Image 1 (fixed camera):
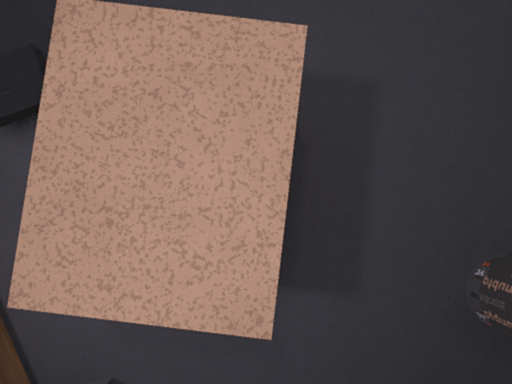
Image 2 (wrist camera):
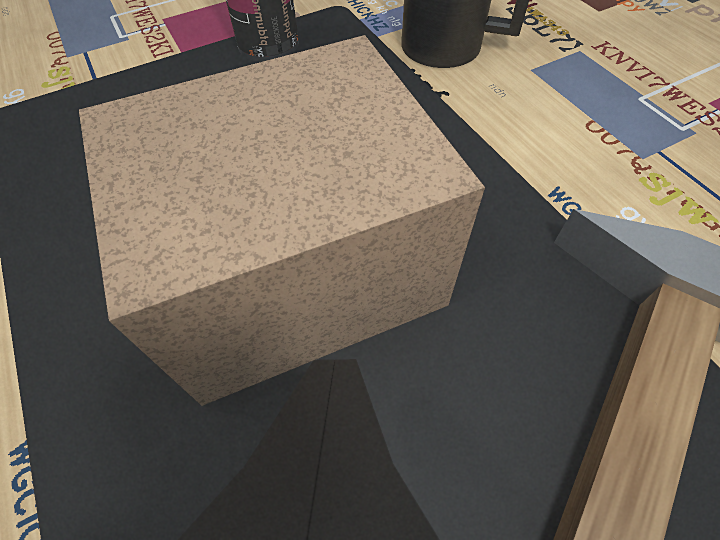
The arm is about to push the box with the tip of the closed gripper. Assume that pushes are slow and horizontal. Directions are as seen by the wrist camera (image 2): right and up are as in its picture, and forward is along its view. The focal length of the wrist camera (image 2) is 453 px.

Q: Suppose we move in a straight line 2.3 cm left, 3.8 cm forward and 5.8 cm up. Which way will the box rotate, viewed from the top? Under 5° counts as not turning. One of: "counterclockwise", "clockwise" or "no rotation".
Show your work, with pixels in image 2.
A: The push goes from (335, 377) to (286, 215).
In image 2, it goes mostly up.
The center of mass is at (284, 218). Projected to the push's height, it's at (272, 171).
The push's line passes through the center of mass.
Pushing up, through the center of mass, slides it with almost no turn.
Answer: no rotation

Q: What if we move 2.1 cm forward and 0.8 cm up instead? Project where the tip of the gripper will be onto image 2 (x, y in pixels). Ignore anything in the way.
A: (338, 342)

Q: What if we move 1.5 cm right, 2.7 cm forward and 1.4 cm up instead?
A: (376, 325)

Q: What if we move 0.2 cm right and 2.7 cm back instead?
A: (337, 401)

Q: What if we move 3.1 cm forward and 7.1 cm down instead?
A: (340, 536)

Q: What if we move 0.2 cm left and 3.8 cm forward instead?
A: (335, 355)

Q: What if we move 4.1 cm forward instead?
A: (341, 354)

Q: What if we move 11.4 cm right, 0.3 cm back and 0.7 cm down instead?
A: (687, 400)

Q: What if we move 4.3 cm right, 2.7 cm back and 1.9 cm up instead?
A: (488, 331)
